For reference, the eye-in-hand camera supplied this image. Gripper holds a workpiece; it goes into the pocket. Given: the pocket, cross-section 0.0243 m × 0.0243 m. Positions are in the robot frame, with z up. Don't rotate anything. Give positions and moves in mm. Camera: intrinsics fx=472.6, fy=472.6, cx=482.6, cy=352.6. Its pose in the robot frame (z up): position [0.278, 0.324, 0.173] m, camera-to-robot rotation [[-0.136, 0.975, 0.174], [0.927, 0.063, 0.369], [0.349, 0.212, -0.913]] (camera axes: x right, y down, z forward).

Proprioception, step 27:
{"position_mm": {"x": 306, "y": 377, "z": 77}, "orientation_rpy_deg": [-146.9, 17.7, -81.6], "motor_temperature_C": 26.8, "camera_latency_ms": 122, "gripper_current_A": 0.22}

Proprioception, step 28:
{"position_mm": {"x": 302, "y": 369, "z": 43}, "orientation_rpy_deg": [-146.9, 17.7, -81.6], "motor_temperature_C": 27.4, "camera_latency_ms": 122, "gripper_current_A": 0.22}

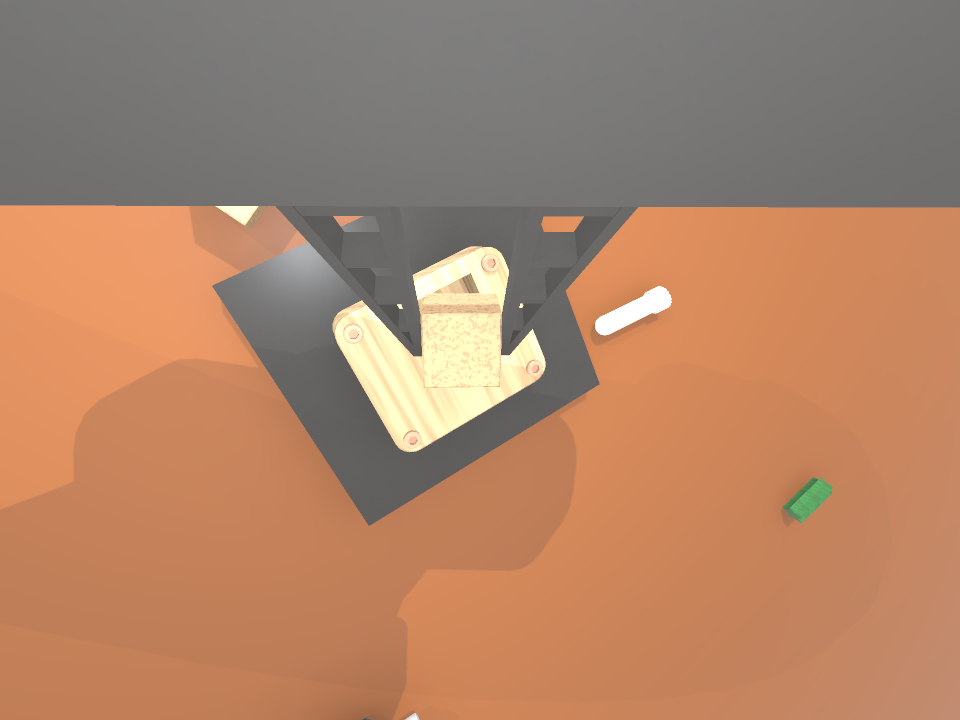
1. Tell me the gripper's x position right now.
302 mm
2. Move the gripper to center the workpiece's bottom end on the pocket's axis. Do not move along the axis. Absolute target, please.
{"x": 302, "y": 369, "z": 43}
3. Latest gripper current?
0.22 A
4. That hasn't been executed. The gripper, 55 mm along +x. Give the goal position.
{"x": 357, "y": 369, "z": 43}
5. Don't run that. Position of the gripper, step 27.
{"x": 306, "y": 377, "z": 77}
